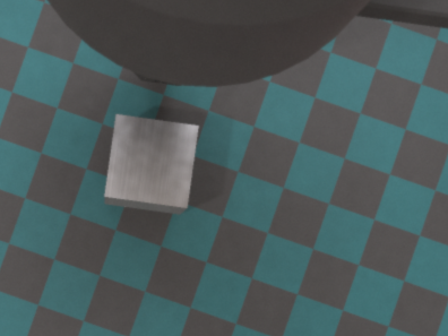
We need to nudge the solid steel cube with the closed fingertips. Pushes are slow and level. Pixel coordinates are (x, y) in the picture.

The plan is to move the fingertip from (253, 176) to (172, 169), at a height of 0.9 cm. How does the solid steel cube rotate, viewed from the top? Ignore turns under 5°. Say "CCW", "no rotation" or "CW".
no rotation
